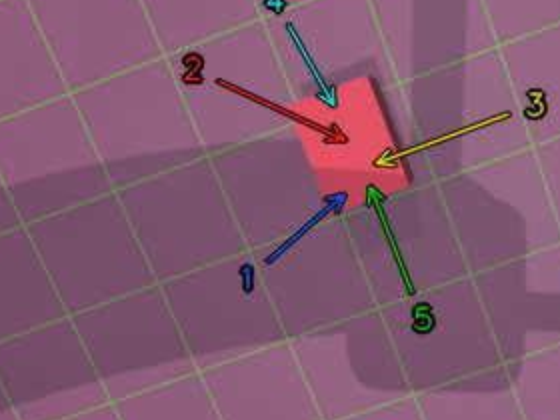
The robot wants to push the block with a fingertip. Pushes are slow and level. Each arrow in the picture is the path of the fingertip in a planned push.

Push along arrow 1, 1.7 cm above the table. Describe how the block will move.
It slides, and turns counterclockwise by about 30° (seen from above).
